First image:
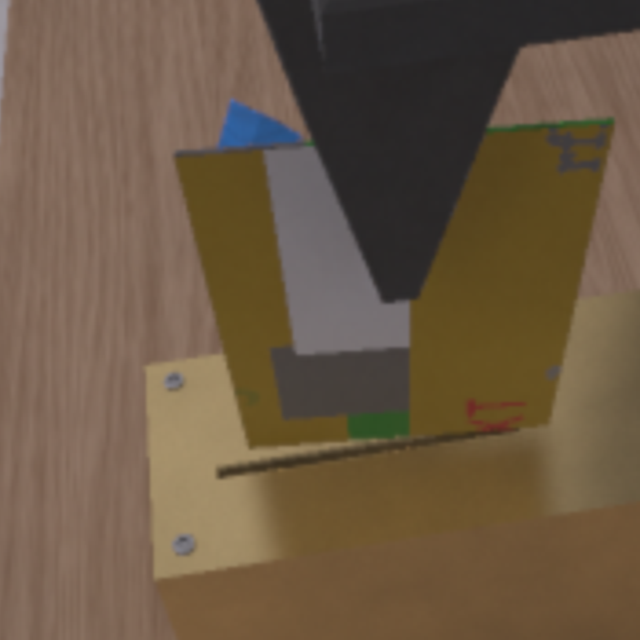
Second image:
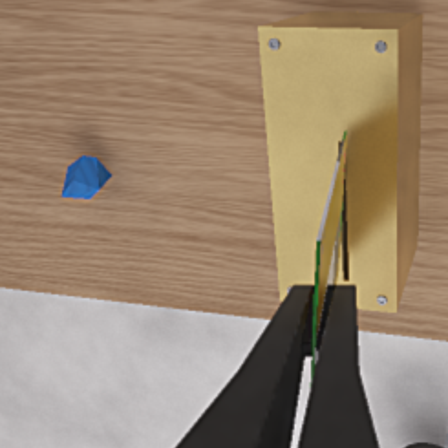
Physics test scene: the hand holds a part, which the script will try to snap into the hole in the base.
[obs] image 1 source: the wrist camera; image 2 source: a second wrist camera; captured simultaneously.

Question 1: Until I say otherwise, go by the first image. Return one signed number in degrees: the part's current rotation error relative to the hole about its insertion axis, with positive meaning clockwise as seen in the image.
5

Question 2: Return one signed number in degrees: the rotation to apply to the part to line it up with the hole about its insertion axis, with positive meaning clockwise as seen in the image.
-5

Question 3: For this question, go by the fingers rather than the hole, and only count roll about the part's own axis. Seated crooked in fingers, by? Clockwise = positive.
+5°

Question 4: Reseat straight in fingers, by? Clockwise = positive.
-5°

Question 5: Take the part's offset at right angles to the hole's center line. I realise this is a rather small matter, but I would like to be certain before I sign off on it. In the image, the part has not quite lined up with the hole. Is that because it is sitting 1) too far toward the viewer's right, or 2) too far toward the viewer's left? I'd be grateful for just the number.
1

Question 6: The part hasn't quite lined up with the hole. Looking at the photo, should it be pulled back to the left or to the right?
It should be pulled back to the left.

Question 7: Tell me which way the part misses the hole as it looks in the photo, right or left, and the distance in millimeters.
Right, 5.4 millimeters

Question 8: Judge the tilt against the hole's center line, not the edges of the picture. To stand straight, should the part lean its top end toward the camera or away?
away

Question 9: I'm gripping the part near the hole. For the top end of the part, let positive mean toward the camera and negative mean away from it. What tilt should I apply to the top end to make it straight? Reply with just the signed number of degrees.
-11
